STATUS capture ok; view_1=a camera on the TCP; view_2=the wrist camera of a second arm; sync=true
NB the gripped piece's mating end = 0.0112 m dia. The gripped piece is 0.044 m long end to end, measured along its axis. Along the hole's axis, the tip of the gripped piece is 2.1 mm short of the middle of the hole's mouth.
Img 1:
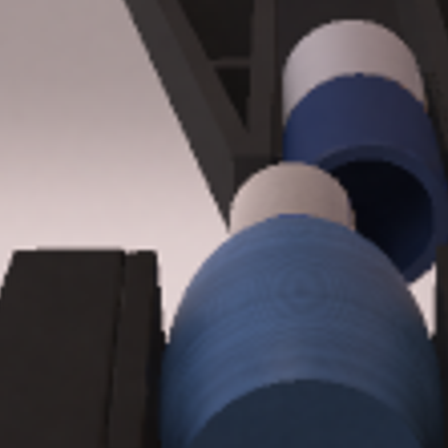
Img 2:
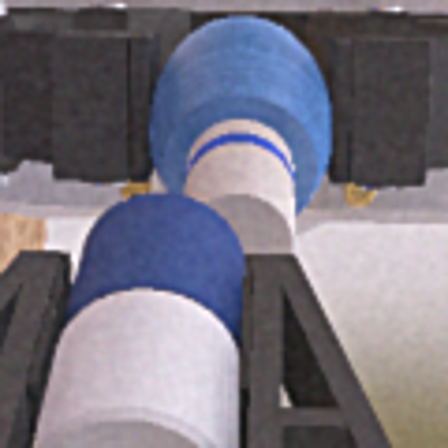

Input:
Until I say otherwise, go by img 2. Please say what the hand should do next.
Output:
Move the gripped piece 0.007 m left and 0.002 m farther from the camera. Then guide it straight in.
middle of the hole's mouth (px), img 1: [368, 220]
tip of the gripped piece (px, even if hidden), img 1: [291, 217]
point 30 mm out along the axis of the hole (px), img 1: [388, 383]
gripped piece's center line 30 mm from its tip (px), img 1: [299, 382]
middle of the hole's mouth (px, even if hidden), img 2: [163, 266]
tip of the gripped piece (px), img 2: [238, 244]
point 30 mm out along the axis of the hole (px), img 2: [180, 145]
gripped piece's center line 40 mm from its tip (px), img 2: [241, 95]
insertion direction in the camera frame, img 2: [-0.01, 0.51, -0.86]
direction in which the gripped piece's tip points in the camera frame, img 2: [0.00, 0.51, -0.86]
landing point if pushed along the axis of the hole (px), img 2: [237, 253]
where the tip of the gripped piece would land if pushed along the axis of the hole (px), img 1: [291, 208]
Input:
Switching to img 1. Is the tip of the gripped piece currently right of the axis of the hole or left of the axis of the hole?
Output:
left
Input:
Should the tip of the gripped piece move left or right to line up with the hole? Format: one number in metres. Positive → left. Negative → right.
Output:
-0.007
